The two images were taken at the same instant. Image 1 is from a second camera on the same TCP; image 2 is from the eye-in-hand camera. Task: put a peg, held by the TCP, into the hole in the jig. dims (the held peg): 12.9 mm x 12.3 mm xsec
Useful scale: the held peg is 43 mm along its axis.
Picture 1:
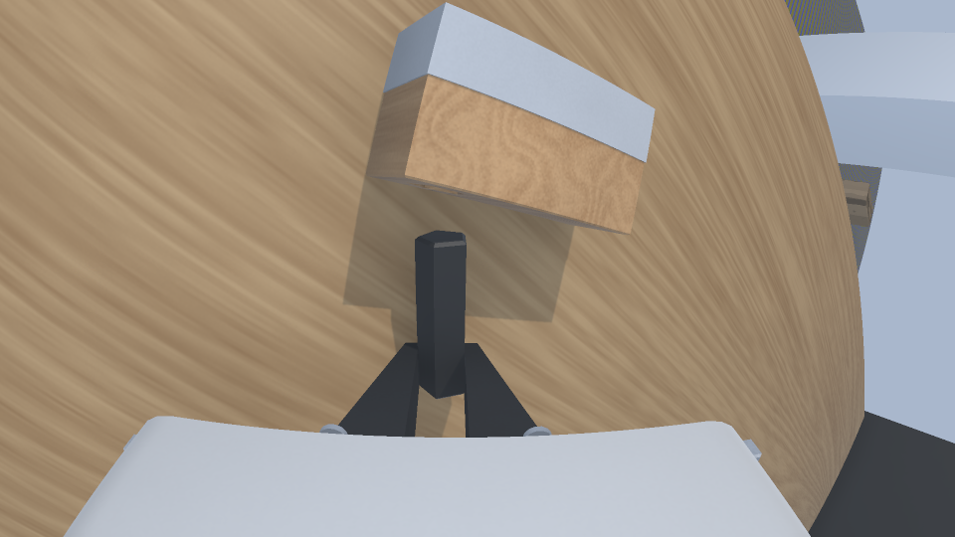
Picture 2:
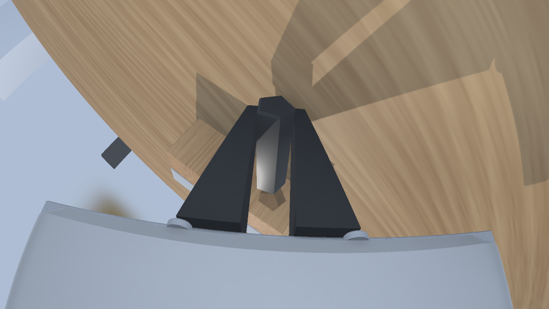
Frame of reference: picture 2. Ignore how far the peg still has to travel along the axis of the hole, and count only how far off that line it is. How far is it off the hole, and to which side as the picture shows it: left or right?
3.6 mm to the left
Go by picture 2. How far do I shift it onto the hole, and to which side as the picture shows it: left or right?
3.6 mm to the right
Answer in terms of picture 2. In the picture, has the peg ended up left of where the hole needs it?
Yes
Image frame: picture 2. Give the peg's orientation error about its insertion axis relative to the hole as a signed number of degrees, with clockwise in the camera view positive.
-8°
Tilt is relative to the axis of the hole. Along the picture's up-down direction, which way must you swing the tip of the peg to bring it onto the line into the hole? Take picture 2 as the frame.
Upward
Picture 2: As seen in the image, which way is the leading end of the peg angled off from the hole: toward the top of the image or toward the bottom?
bottom
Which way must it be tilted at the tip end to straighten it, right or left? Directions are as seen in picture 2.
left
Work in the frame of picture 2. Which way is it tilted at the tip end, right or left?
right
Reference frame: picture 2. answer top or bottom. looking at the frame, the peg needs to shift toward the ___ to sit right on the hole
bottom
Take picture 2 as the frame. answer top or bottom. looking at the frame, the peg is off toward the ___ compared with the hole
top
